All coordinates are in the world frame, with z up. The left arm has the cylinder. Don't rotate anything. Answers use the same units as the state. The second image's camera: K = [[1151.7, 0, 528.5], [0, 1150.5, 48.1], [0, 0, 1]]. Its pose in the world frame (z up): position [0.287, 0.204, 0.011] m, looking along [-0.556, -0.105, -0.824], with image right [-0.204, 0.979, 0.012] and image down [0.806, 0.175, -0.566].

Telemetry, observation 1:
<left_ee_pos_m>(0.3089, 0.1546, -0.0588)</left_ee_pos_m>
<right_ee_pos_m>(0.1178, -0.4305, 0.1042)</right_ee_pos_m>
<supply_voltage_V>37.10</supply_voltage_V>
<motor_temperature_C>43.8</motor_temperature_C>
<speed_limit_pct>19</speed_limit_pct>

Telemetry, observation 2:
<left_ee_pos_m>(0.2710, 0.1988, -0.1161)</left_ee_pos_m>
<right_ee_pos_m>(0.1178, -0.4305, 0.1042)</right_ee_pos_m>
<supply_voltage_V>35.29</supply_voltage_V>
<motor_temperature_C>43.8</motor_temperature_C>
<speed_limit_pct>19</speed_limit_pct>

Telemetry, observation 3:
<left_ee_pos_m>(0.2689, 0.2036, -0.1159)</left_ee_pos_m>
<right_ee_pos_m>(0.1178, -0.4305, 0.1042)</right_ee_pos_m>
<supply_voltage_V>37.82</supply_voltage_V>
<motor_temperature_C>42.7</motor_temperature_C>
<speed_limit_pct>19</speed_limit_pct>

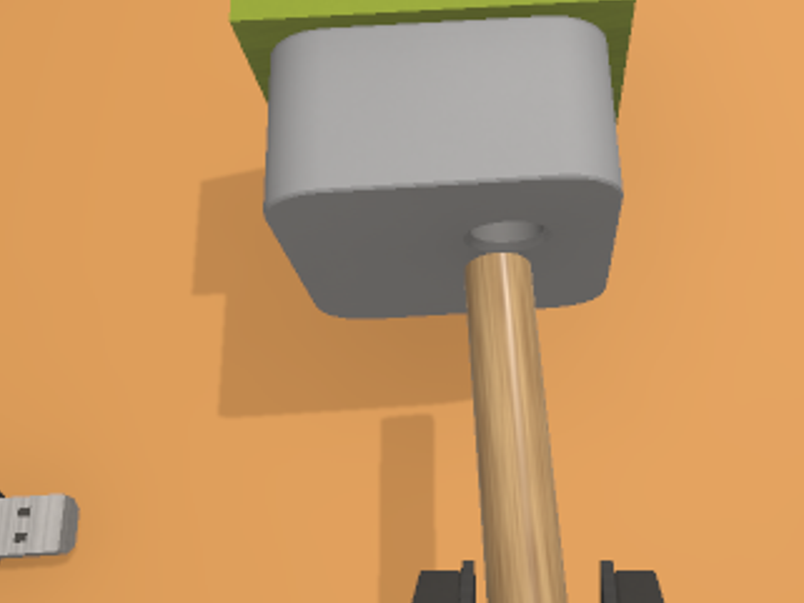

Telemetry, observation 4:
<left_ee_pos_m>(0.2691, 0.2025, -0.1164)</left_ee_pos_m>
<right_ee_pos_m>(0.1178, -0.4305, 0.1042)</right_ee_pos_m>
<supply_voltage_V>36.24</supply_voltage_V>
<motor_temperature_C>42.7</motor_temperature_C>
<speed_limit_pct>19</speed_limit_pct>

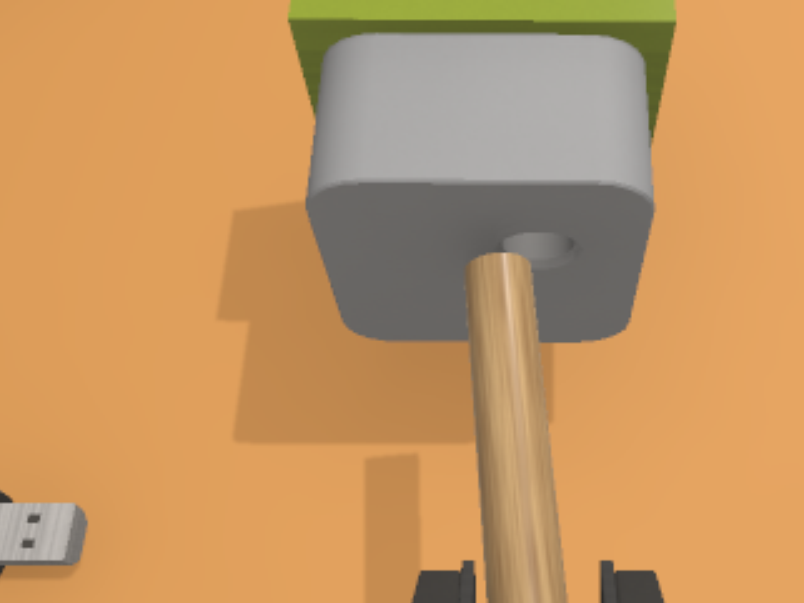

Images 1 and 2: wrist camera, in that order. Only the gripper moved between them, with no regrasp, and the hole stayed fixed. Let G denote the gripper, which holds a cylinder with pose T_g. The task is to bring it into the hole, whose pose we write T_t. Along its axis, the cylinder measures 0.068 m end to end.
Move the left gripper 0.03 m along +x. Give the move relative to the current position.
(0.0300, 0.0000, 0.0000)
